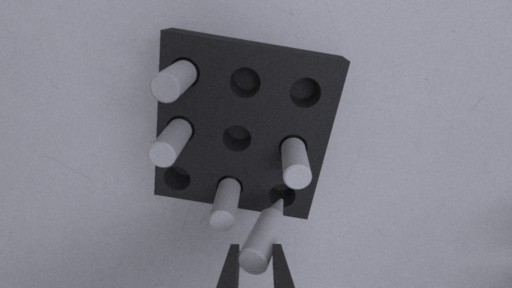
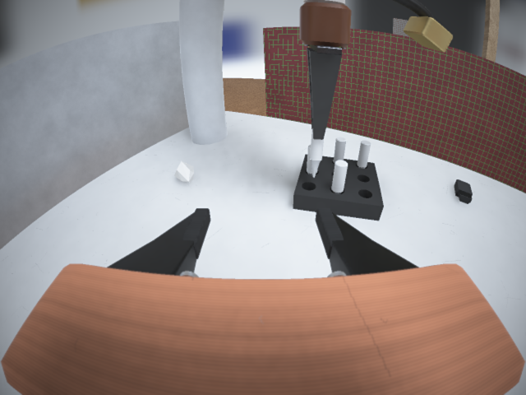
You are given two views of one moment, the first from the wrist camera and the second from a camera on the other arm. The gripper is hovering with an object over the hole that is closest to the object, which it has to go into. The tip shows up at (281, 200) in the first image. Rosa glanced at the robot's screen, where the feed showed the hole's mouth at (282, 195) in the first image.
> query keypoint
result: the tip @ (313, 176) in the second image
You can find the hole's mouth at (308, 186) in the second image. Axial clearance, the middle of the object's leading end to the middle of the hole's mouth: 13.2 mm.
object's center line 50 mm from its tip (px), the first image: (258, 249)
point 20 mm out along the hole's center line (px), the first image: (283, 213)
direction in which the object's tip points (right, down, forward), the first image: [0.31, -0.32, 0.89]
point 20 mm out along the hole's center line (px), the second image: (309, 172)
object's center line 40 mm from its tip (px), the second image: (317, 144)
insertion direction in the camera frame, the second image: [0.04, 0.80, 0.60]
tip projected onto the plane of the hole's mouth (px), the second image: (312, 185)
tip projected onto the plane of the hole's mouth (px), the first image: (280, 189)
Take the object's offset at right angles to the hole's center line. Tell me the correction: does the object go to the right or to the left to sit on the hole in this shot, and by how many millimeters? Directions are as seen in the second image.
To the left, 5.0 millimeters
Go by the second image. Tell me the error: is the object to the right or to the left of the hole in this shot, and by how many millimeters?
To the right, 5.0 millimeters
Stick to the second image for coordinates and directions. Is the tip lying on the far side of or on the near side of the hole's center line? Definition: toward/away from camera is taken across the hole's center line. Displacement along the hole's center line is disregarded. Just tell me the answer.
far side
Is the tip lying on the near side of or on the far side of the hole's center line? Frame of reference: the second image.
far side
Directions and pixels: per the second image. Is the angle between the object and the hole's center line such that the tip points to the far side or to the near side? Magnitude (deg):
near side, 15°
